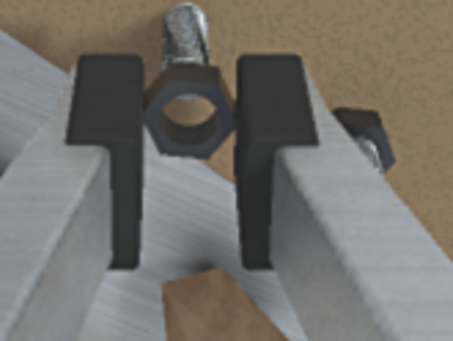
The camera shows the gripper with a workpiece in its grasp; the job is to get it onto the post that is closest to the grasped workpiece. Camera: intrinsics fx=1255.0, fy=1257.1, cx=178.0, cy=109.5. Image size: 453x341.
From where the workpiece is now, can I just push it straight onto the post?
Yes. It's lined up and straight, so push it straight on.
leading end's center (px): [189, 100]
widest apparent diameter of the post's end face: 48 px
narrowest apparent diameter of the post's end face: 43 px
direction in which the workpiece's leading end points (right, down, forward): [0.00, -0.46, 0.89]
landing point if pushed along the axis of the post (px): [188, 80]
